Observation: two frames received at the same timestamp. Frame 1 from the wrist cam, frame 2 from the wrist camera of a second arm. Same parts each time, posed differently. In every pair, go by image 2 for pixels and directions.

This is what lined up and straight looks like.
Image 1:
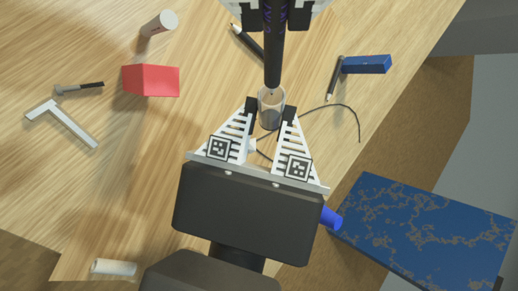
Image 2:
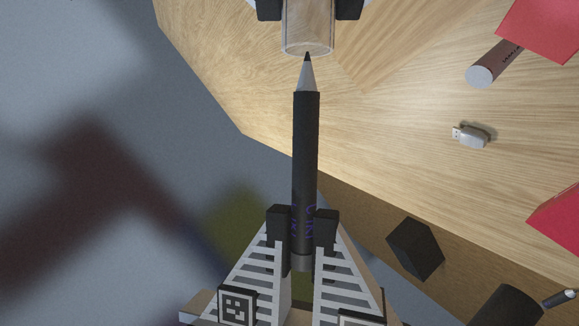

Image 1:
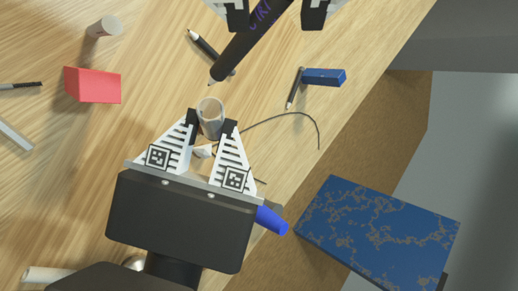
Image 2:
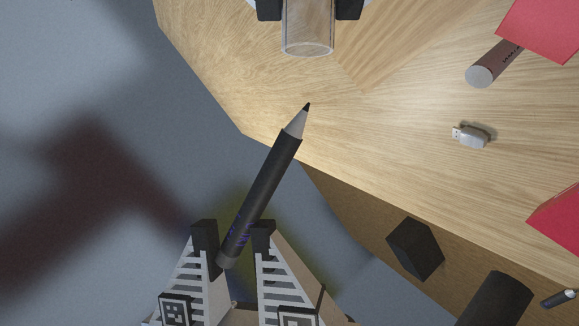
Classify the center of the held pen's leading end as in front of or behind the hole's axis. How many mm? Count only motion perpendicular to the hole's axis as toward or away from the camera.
Behind, 6.4 mm
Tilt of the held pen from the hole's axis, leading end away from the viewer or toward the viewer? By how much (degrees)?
Toward, 6°
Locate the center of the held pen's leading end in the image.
[309, 102]
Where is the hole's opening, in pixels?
[307, 51]
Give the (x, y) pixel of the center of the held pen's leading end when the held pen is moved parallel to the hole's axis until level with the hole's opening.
[310, 55]
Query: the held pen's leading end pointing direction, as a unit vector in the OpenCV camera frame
[0.47, -0.85, -0.25]
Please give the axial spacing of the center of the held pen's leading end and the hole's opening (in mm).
18.1 mm
